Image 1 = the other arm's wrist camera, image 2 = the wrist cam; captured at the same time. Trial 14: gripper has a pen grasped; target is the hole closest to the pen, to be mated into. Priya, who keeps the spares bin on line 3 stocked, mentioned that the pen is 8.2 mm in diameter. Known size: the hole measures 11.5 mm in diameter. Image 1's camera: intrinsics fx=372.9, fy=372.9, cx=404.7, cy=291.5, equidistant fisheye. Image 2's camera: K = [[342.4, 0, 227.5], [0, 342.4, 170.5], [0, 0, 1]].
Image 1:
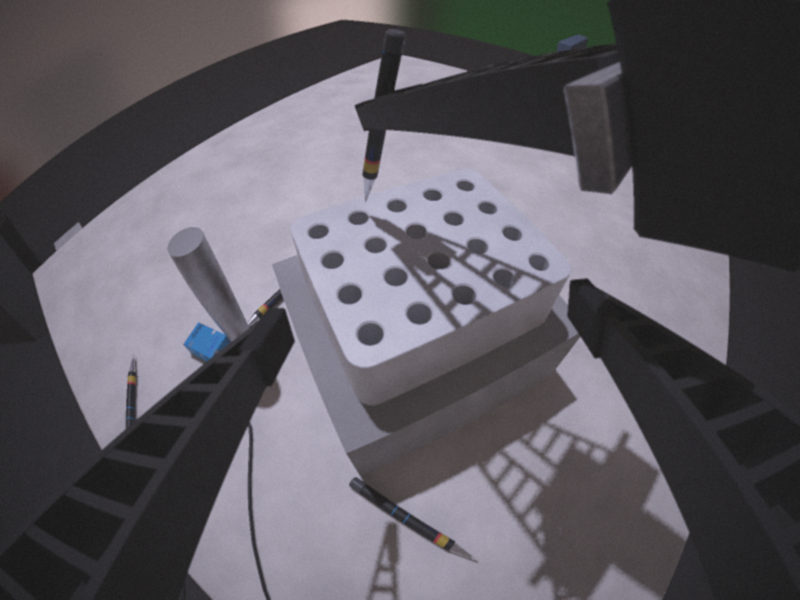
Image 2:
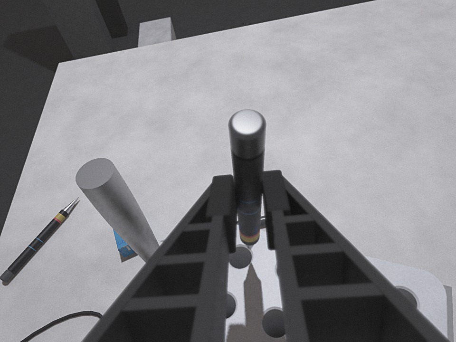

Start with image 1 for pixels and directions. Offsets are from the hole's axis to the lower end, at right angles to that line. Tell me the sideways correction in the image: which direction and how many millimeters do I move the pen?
Left, 4.6 mm

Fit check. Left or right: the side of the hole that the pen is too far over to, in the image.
Right

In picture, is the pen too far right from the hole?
Yes

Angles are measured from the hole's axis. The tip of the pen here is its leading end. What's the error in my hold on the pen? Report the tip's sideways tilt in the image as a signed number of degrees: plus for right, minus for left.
-10°

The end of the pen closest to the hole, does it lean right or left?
It leans left.

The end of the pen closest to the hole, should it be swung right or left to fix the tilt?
It should be swung right.

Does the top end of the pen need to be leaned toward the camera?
No

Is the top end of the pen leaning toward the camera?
Yes

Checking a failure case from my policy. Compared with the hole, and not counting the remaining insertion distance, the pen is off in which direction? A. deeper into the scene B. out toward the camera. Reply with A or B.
A

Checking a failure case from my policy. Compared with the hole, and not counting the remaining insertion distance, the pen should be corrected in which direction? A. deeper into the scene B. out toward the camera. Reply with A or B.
B
